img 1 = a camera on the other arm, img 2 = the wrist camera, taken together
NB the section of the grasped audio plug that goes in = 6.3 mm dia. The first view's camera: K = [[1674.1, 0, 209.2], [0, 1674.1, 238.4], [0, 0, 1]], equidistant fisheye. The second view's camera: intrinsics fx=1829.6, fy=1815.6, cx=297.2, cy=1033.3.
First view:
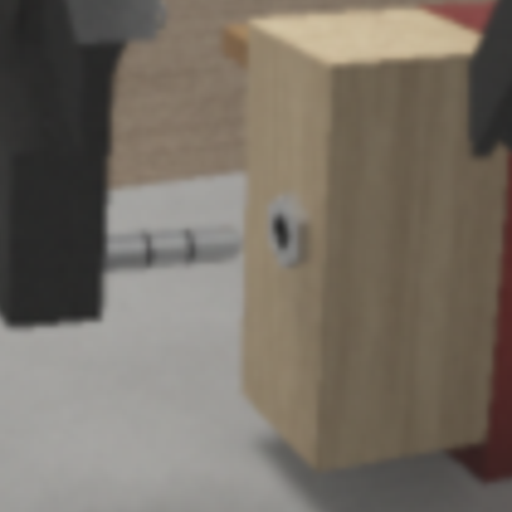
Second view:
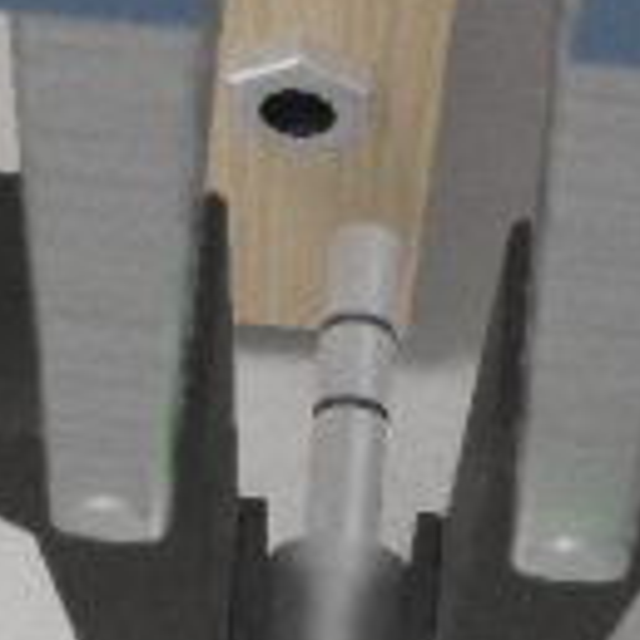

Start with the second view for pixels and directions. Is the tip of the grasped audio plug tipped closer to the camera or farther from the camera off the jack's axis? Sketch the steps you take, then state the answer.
If it were straight, the grasped audio plug would be seen about 60° from end-on
It's seen about 57° from end-on
Its back end leans 60 - 57 = 3° closer to the camera, so its tip points farther from the camera
So: Farther
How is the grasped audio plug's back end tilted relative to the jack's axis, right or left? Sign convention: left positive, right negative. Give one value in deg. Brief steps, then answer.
Tip at (367, 235)
30 mm back along its center line: (337, 565)
If it were straight, that would be at (333, 569)
The difference has a component of 2.8 px right
At about 12.03 px/mm, that's 2.8 / 12.03 = 0.2 mm
Its back end leans asin(0.2 / 30) = 0° that way
So: 0
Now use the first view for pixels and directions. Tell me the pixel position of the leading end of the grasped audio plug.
(236, 242)
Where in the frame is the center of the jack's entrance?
(281, 231)
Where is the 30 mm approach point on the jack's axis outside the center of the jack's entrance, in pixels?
(122, 250)
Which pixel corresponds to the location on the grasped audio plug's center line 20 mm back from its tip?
(126, 252)
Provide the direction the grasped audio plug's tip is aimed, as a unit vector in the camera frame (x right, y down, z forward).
[0.93, -0.08, 0.37]
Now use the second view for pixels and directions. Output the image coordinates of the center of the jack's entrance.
(297, 113)
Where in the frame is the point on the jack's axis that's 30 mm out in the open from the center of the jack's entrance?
(263, 438)
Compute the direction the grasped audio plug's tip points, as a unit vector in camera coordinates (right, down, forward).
[0.09, -0.98, 0.15]
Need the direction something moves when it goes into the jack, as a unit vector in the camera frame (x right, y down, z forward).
[0.10, -0.99, 0.12]
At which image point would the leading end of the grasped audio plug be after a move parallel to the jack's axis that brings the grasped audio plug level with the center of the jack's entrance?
(379, 109)
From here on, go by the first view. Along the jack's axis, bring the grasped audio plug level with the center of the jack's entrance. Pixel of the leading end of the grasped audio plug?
(298, 235)
